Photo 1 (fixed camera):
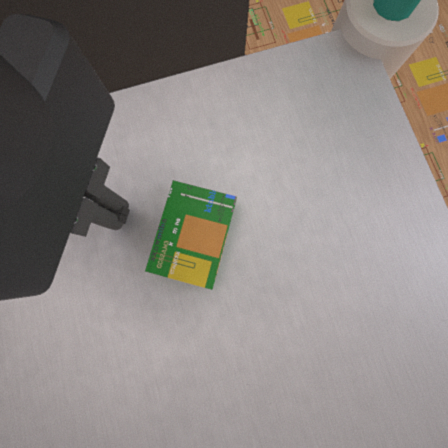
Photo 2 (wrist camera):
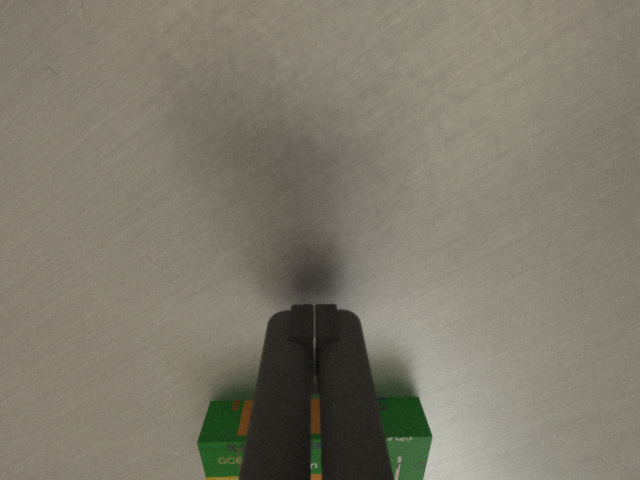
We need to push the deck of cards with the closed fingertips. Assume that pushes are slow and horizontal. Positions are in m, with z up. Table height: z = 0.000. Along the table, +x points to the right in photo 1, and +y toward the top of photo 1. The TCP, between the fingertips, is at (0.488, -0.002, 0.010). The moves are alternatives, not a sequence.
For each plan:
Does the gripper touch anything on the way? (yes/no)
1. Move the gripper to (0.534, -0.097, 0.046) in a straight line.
no
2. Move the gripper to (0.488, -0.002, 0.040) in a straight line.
no
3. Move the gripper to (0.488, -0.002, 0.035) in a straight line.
no
